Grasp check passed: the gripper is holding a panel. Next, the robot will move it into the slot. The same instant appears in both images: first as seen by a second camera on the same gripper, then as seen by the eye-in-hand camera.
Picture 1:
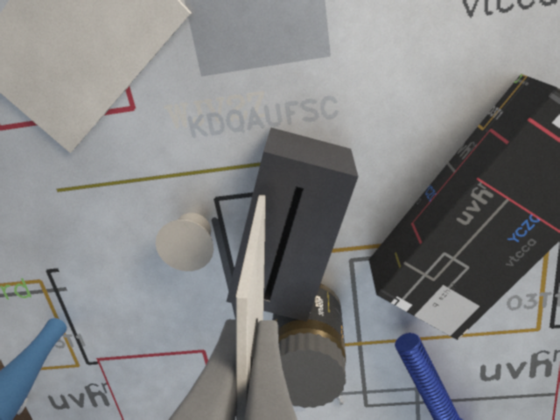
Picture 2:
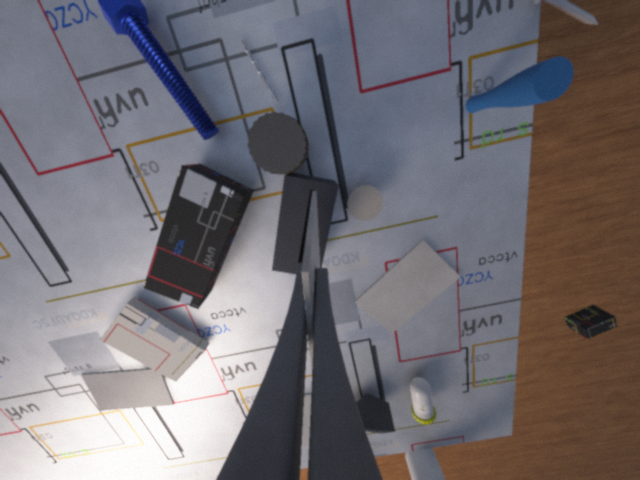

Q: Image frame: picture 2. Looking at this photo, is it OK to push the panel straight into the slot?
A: No. Tilt the panel's back end 10 degrees nearer to the camera, pivoting on its tip. Twist it 13 degrees clockwise, as seen from its back end. Shift the panel 8.4 mm to the left and 2.3 mm further from the camera. Then guide it straight in.
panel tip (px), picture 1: (261, 262)
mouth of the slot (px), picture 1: (281, 247)
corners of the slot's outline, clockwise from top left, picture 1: (295, 186), (303, 188), (269, 301), (262, 299)
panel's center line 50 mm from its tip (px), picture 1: (253, 317)
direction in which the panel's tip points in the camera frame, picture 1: [0.01, -0.28, 0.96]
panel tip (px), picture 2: (316, 230)
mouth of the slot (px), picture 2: (306, 228)
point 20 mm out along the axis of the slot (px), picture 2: (305, 235)
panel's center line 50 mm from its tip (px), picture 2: (314, 267)
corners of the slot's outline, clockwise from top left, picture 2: (310, 189), (314, 190), (302, 263), (298, 262)
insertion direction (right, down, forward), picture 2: [-0.01, -0.34, 0.94]
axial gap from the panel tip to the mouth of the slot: 12.0 mm
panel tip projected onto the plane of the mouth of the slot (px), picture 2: (316, 225)
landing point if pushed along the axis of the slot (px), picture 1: (263, 249)
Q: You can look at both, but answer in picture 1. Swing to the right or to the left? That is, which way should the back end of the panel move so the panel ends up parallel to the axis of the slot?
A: left
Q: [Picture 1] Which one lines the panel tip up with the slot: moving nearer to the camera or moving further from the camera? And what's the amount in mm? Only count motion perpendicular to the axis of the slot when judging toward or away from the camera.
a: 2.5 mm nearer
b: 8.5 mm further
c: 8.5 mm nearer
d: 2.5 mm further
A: a
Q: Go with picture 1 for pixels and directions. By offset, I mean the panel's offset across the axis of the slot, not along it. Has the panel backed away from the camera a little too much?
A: Yes
